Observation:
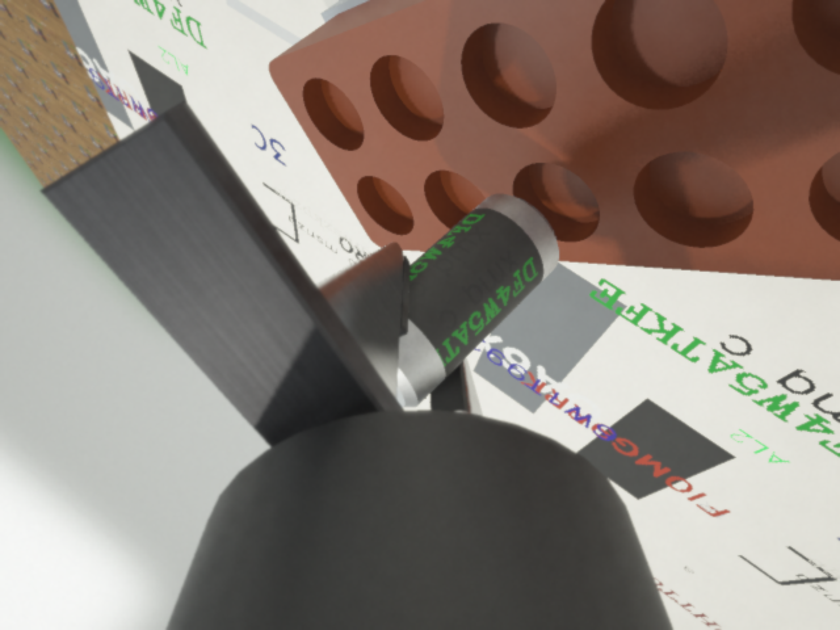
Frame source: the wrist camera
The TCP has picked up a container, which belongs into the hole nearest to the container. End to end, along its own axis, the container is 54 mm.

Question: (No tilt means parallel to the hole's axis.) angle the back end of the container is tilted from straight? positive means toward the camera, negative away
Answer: -5°
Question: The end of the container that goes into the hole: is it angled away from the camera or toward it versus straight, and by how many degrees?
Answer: Toward the camera, 5°
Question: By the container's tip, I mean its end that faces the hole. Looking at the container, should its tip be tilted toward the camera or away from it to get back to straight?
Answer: away
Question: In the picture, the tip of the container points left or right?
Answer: right
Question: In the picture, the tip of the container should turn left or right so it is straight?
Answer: left
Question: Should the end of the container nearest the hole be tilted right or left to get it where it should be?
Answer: left
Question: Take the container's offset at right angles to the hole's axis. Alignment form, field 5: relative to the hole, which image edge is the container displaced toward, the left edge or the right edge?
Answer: Left edge
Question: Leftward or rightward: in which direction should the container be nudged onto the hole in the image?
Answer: Rightward
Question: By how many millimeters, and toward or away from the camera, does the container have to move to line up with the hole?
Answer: 1 mm away from the camera.
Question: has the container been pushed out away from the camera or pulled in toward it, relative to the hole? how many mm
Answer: pulled in toward the camera, 1 mm
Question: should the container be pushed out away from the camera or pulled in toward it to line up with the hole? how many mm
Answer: pushed out away from the camera, 1 mm
